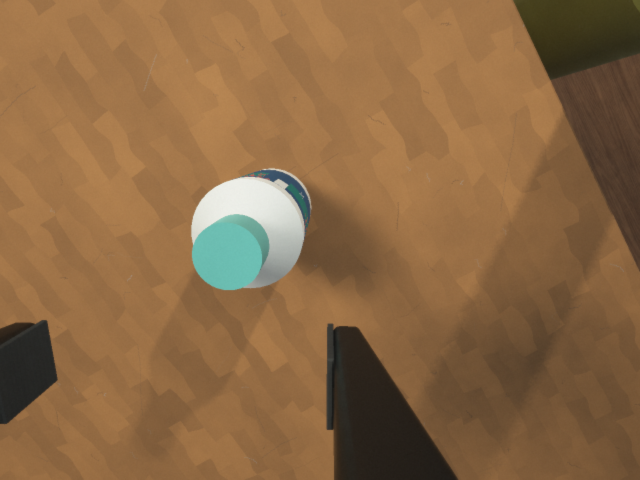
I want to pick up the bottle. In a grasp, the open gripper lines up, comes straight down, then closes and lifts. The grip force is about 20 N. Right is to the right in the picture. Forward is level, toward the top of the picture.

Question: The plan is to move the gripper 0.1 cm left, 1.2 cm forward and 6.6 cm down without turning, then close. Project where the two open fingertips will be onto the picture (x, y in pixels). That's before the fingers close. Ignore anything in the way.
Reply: [155, 245] and [326, 246]

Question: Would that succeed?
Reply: Yes
